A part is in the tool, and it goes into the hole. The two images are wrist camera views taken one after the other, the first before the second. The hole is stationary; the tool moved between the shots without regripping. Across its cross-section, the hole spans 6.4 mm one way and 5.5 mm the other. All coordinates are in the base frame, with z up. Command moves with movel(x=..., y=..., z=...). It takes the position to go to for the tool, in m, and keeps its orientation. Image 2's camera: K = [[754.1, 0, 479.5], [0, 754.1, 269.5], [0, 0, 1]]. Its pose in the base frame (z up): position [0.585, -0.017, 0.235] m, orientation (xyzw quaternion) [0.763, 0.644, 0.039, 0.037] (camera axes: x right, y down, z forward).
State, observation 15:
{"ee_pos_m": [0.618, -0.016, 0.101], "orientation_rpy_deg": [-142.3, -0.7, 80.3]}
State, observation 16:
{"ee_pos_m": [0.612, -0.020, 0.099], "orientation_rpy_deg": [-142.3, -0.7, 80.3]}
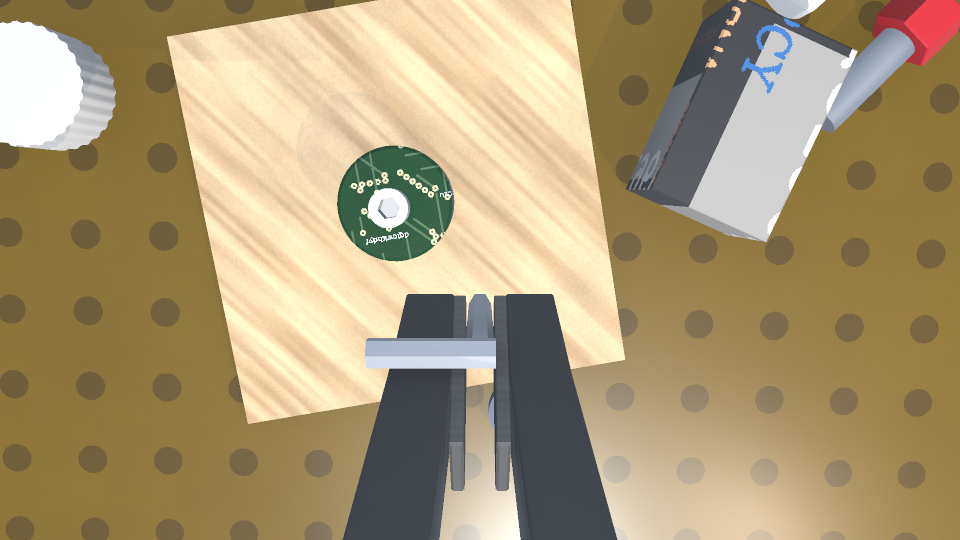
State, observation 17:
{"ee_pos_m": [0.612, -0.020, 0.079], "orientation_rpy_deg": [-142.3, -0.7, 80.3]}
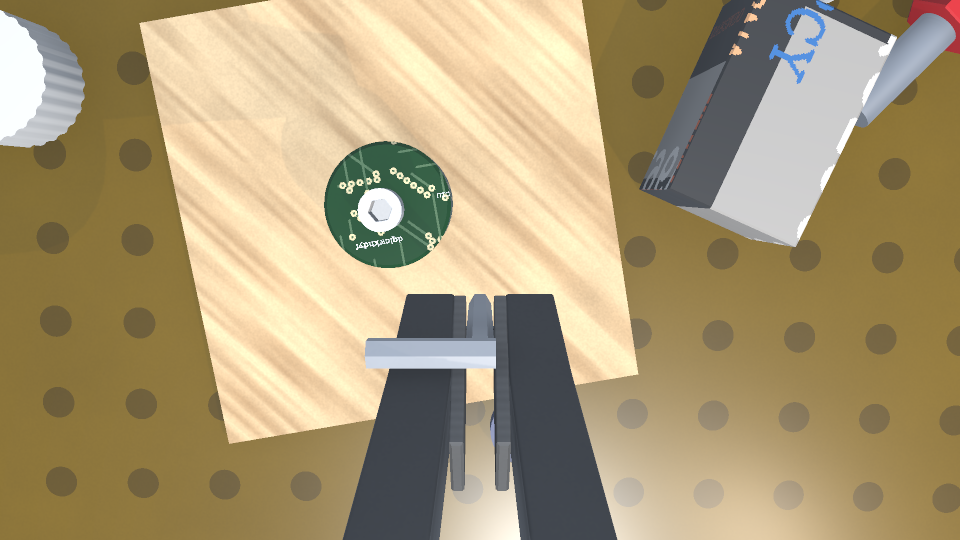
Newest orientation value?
[-142.3, -0.7, 80.3]
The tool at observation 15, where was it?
[0.618, -0.016, 0.101]
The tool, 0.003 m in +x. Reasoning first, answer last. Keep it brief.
Now at [0.612, -0.020, 0.079]
Move by [0.003, 0.000, 0.000]
x: 0.612 + 0.003 = 0.615
y: -0.020 + 0.000 = -0.020
z: 0.079 + 0.000 = 0.079
Final answer: movel(x=0.615, y=-0.020, z=0.079)
